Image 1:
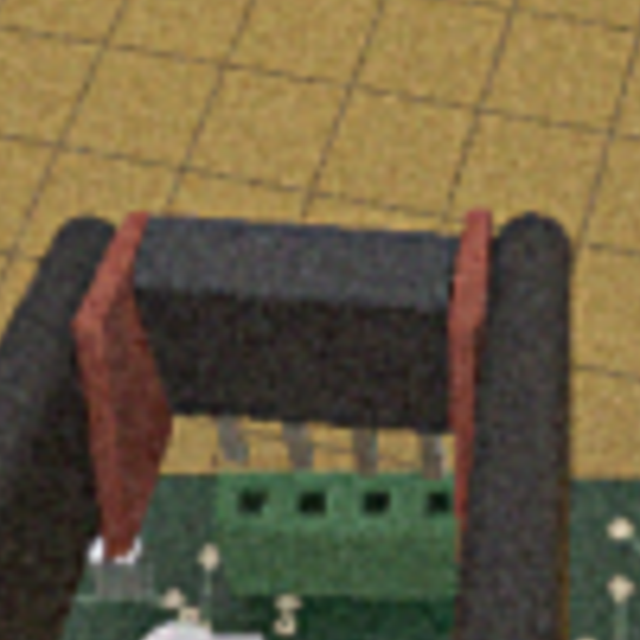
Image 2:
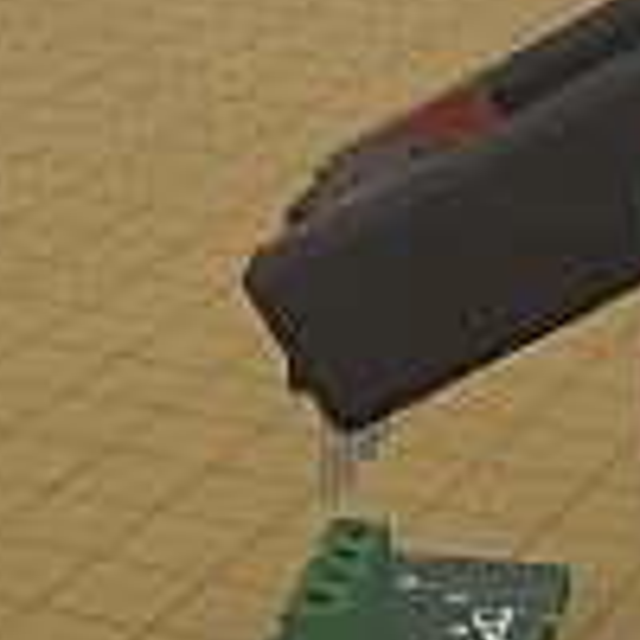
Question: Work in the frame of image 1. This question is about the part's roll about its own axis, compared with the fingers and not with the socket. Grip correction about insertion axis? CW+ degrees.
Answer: -4.7°
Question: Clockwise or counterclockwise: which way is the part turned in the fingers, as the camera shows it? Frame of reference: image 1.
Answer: clockwise
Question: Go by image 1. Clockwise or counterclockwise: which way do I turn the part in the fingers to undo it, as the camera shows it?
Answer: counterclockwise
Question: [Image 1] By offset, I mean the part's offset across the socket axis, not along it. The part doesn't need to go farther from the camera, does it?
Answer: Yes, it does.
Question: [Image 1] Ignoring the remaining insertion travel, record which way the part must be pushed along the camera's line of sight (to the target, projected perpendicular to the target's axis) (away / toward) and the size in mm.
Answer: Away, 1.9 mm
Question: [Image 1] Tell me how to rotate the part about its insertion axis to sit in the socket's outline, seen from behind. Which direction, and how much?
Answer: Counterclockwise, 4.7 degrees
